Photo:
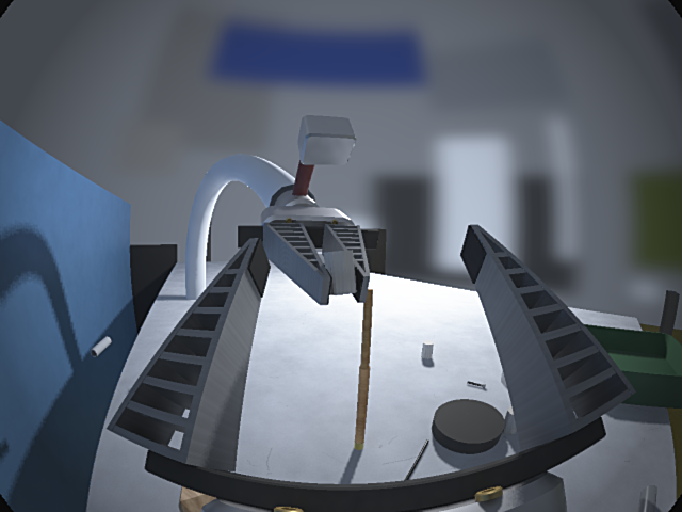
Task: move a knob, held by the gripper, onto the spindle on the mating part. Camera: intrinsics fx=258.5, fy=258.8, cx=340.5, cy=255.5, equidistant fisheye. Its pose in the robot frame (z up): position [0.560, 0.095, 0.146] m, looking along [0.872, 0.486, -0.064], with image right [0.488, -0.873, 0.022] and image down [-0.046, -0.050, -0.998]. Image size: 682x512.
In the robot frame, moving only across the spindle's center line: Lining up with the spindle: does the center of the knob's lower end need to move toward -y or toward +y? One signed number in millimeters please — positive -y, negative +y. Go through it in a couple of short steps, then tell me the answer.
Move to the right ≈ 13.7 mm, along [0.43, -0.90, 0.00]
Move further from the camera ≈ 18.5 mm, along [0.90, 0.43, 0.00]
y: 13.7 × -0.9 + 18.5 × 0.43 = -4.4 mm
Final answer: 4.4

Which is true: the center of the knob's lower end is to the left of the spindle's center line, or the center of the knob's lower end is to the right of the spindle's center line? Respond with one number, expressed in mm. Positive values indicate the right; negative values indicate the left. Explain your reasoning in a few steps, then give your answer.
Bottom at (342, 293), spindle at (368, 289)
Gap along the axis ≈ 1.1 mm
Pushed straight on, it lands at (342, 295)
Its miss has a component of 26.0 px to the left
Scale that way ≈ 1.9 px/mm
Offset = 26.0 / 1.9 = 13.7 mm
Final answer: -13.7

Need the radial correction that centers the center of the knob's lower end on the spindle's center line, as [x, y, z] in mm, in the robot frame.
[22.5, -4.4, 0.0]
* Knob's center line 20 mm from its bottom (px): (338, 252)
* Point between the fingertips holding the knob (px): (345, 291)
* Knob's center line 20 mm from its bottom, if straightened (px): (343, 252)
